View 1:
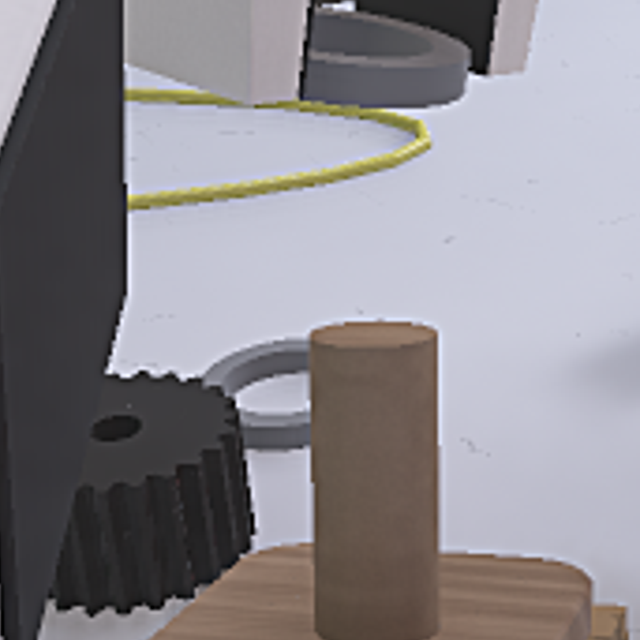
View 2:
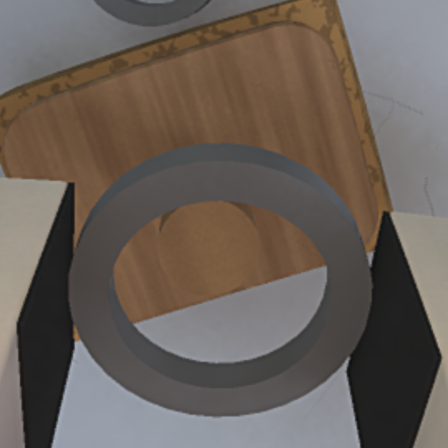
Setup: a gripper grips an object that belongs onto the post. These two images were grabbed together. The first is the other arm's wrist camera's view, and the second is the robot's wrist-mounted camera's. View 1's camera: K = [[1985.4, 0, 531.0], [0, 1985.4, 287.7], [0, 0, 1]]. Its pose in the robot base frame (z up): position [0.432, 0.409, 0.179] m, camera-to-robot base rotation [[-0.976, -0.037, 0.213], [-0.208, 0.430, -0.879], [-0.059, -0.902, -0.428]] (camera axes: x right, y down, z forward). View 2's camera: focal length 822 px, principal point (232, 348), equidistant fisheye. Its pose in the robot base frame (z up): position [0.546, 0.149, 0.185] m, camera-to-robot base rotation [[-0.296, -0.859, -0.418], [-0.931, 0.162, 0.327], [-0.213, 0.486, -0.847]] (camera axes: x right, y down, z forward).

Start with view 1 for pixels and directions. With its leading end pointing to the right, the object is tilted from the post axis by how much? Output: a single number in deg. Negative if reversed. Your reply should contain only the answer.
-8

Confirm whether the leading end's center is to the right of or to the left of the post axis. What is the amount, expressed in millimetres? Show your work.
Leading end at (327, 73), post at (373, 333)
Gap along the axis ≈ 32.9 mm
Pushed straight on, it lands at (332, 326)
Its miss has a component of 40.4 px to the left
Scale that way ≈ 7.77 px/mm
Offset = 40.4 / 7.77 = 5.2 mm
Final answer: 5.2 mm left

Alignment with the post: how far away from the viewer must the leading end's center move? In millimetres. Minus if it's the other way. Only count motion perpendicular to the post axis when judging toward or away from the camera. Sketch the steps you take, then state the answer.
View 1: leading end at (327, 73), post at (373, 333)
View 2: leading end at (220, 277), post at (208, 248)
Let g be the gap along the axis, d the offset away from view 1's camera, and s the offset to the right in view 1
s ≈ -5.2 mm
In view 1 it looks 33.2 mm out along the axis: 0.98 g + 0.2 d = 33.2
In view 2 it looks 1.3 mm across the axis (right is positive): 0.84 d + 0.55 s = 1.3
Solving: g = 32.9 mm, d = 5.0 mm
Final answer: -5.0

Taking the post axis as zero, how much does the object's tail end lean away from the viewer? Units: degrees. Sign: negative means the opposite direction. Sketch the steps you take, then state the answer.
If it were straight, the object would be seen about 86° from end-on
It's seen about 78° from end-on
Its tail end leans 86 - 78 = 8° toward the viewer, so its leading end points away from the viewer
Final answer: -8
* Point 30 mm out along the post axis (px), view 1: (369, 99)
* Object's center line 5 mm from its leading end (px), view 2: (220, 300)
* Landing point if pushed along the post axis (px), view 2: (214, 205)

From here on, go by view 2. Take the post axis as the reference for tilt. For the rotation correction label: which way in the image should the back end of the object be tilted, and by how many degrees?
Right, 2°

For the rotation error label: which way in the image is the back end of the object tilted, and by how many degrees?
Left, 2°
